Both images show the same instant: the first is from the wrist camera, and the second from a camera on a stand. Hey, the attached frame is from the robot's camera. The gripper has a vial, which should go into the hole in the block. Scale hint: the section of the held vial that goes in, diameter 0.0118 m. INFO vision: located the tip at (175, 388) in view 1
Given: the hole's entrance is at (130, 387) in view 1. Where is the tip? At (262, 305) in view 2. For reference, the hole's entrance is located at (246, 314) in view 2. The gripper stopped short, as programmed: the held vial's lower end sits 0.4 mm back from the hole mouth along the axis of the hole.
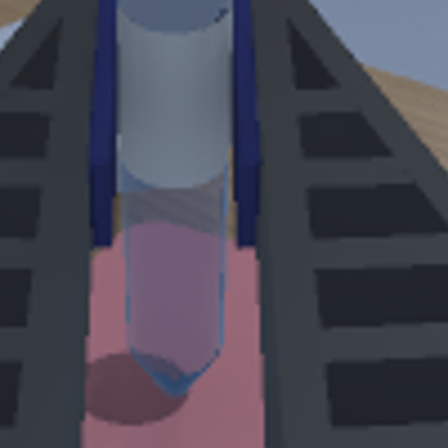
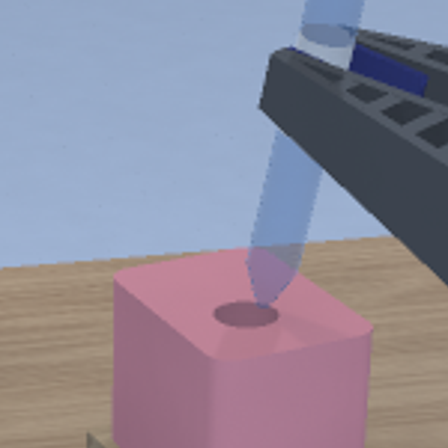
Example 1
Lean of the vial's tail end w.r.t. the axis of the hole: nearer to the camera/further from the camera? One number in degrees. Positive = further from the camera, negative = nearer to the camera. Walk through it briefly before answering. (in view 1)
If it were straight, the vial would be seen about 48° from end-on
It's seen about 37° from end-on
Its tail end leans 48 - 37 = 11° nearer to the camera, so its tip points further from the camera
=> -11
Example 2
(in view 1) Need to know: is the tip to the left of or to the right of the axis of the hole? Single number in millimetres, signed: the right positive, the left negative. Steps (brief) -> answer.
Tip at (175, 388), hole at (130, 387)
Gap along the axis ≈ 0.4 mm
Pushed straight in, it lands at (175, 390)
Its miss has a component of 44.8 px to the right
Scale that way ≈ 7.91 px/mm
Offset = 44.8 / 7.91 = 5.7 mm
=> +5.7
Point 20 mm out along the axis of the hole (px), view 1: (128, 270)
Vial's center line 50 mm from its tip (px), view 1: (174, 116)
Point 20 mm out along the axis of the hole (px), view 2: (249, 232)
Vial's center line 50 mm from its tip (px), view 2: (310, 107)
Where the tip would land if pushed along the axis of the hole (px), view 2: (262, 307)
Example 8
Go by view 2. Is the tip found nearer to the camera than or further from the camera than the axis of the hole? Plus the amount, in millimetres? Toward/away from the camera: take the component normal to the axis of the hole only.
Further, 4.4 mm
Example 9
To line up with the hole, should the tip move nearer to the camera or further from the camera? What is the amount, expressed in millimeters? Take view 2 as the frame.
Nearer, 4.4 mm
